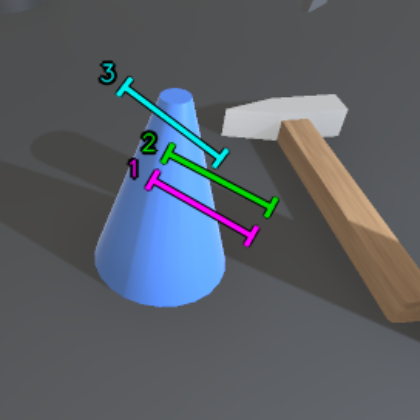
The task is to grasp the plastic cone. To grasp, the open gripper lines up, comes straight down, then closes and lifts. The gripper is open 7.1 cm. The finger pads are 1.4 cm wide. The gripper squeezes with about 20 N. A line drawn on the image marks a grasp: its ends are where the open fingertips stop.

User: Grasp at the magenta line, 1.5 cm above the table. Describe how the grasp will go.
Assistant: A finger catches its edge, and pushes it aside.
